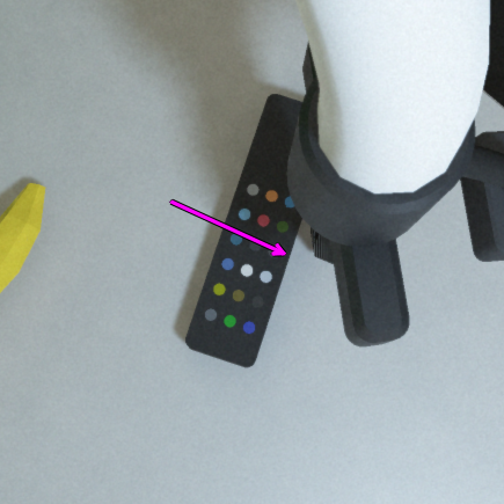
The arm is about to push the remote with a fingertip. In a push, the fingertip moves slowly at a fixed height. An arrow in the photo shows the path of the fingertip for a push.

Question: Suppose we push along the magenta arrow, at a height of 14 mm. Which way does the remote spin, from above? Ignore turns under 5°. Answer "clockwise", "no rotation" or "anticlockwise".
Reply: anticlockwise
